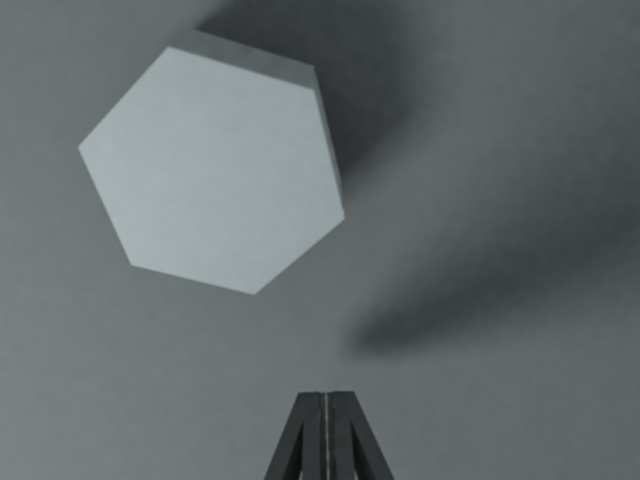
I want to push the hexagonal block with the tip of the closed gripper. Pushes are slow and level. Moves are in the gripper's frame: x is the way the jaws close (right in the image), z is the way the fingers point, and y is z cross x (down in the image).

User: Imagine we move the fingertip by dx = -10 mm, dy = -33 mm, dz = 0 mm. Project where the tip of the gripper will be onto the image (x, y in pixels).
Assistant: [255, 235]

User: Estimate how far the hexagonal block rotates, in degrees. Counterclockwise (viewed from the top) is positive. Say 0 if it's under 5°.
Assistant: 0

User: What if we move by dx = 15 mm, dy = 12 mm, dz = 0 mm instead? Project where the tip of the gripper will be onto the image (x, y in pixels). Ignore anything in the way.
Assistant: [411, 452]

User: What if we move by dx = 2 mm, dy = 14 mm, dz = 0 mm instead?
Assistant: [340, 461]

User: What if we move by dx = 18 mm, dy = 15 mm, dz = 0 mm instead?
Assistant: [427, 463]
